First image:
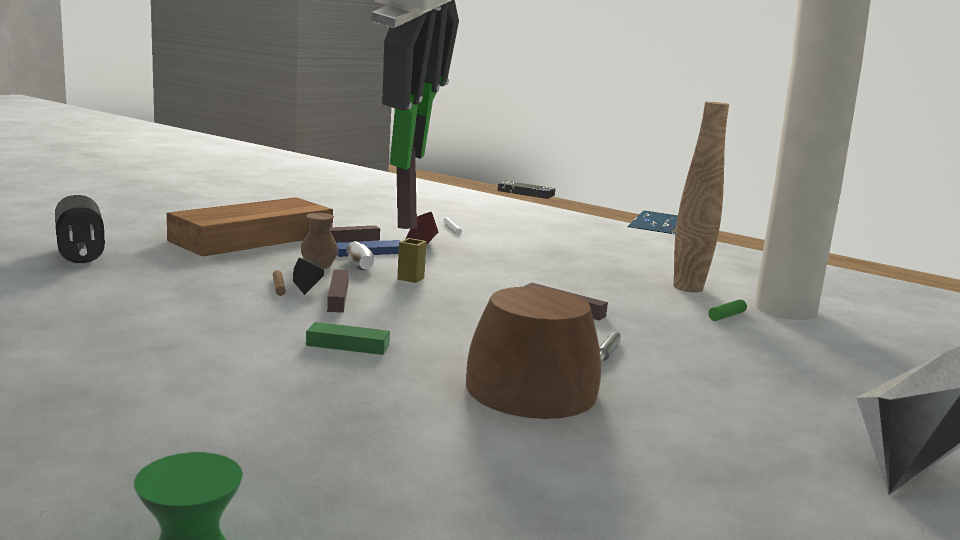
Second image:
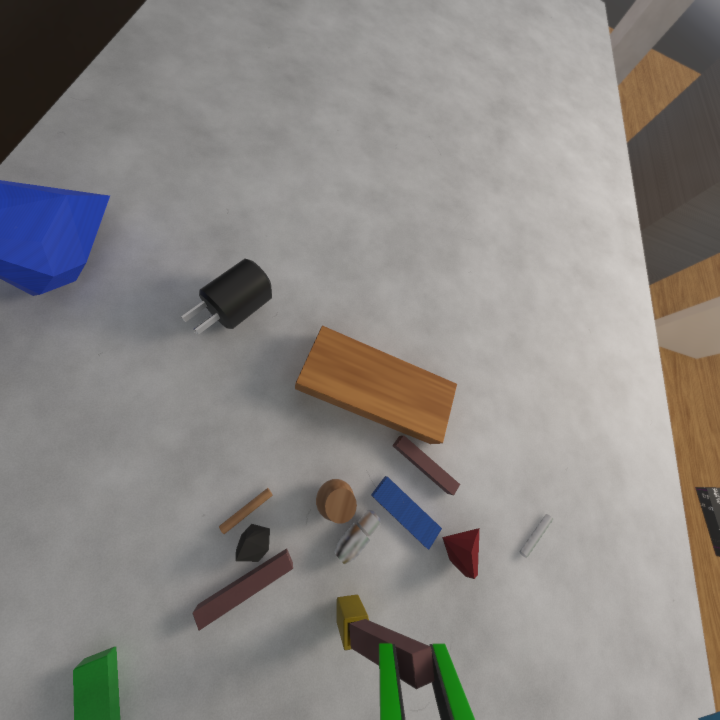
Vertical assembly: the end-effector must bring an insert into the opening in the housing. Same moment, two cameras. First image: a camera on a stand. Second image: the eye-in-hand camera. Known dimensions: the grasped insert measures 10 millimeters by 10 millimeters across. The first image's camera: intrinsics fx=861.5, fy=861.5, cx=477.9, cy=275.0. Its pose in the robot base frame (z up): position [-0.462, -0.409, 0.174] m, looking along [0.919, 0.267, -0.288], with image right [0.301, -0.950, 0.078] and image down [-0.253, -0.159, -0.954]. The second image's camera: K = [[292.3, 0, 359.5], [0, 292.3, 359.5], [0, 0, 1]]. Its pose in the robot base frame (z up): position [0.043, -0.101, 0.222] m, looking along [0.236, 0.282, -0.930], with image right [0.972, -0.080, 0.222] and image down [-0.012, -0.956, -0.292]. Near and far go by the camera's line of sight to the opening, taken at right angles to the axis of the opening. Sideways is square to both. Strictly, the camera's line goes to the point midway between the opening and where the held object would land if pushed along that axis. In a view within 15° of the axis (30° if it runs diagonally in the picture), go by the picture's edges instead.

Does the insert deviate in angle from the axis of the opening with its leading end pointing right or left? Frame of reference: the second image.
left
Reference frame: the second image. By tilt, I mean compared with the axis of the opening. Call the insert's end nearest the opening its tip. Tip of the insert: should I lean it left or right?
Right.
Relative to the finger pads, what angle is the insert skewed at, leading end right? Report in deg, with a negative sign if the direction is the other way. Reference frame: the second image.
-28
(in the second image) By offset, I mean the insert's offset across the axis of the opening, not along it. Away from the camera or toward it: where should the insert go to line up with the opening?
Away from it
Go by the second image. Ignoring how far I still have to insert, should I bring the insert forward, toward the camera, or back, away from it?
I should bring it back.
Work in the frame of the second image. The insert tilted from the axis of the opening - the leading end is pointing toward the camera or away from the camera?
away
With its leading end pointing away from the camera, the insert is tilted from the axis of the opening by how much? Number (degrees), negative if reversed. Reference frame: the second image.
+5
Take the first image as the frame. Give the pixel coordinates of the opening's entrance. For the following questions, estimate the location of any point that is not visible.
(413, 241)
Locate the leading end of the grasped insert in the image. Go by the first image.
(407, 228)
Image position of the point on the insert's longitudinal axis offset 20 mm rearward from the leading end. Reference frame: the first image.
(406, 199)
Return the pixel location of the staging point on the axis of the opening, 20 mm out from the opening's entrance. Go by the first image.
(414, 213)
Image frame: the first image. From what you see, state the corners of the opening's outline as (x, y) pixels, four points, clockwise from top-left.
(402, 242), (409, 238), (423, 241), (416, 244)
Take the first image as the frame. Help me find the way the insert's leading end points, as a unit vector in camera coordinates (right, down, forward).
[0.03, 1.00, -0.04]
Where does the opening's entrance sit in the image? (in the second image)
(356, 632)
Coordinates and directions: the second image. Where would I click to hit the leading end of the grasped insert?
(358, 633)
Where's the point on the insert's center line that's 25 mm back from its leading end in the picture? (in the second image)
(382, 645)
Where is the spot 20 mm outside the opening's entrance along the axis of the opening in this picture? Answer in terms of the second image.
(364, 655)
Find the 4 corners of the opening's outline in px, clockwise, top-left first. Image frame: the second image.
(347, 622), (365, 619), (365, 642), (347, 645)
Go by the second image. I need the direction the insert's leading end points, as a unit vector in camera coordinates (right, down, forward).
[-0.47, 0.46, 0.75]
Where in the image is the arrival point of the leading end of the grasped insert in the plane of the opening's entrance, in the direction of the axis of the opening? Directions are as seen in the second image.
(354, 623)
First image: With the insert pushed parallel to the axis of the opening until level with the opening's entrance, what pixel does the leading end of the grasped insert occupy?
(406, 240)
